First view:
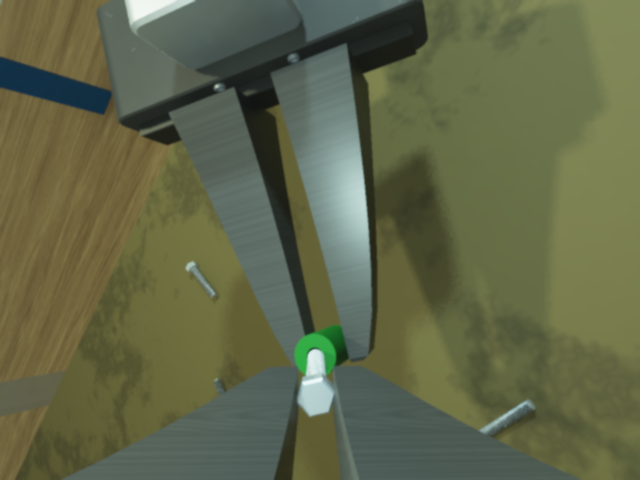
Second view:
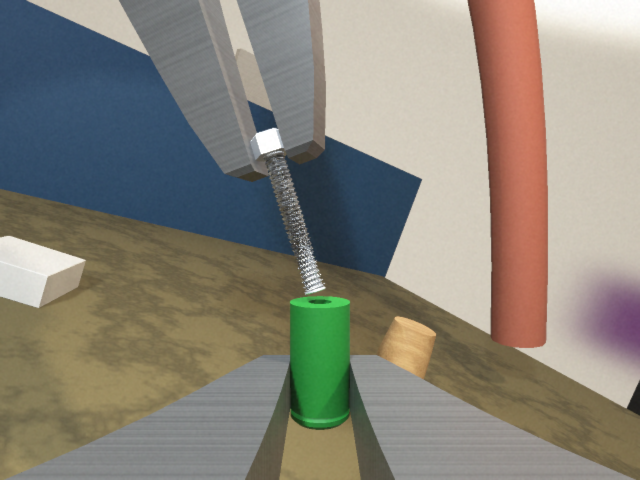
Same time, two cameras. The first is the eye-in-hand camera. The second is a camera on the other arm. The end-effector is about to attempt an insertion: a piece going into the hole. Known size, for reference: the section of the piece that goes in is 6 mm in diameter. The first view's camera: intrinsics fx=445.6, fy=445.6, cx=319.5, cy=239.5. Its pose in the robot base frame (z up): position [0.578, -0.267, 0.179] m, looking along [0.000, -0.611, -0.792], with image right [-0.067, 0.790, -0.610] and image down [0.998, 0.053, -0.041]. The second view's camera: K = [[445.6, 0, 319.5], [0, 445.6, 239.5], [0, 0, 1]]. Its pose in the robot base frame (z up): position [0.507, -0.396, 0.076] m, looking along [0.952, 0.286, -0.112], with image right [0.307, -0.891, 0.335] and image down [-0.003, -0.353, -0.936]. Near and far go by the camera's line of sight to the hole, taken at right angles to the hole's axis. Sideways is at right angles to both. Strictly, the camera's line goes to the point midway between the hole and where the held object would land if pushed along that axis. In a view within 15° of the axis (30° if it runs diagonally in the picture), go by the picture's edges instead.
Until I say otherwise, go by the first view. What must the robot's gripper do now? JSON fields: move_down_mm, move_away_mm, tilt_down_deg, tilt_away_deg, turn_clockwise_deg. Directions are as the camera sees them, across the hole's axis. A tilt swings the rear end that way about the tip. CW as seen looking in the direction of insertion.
{"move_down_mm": -0.6, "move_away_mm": 1.1, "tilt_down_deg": -12, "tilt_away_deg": 15, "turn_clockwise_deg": 0}
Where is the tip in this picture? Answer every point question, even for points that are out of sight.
x=315, y=357
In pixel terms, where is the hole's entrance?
x=314, y=356
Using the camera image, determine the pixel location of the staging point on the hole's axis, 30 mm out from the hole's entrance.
x=283, y=373
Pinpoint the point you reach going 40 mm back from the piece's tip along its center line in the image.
x=316, y=392
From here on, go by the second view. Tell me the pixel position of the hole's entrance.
x=319, y=301
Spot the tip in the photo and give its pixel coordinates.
x=315, y=291
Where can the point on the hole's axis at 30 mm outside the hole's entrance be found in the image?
x=319, y=189
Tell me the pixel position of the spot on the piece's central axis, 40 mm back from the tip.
x=272, y=151
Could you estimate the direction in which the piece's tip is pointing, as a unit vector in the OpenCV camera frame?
[0.30, 0.95, -0.07]
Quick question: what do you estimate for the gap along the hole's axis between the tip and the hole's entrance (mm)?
2.6 mm
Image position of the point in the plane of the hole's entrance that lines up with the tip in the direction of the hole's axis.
x=315, y=301
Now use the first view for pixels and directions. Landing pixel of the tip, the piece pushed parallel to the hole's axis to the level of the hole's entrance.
x=318, y=356
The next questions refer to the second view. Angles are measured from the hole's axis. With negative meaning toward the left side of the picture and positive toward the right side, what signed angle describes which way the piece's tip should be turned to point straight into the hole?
-17°
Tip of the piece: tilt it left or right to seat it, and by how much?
Left by 17°
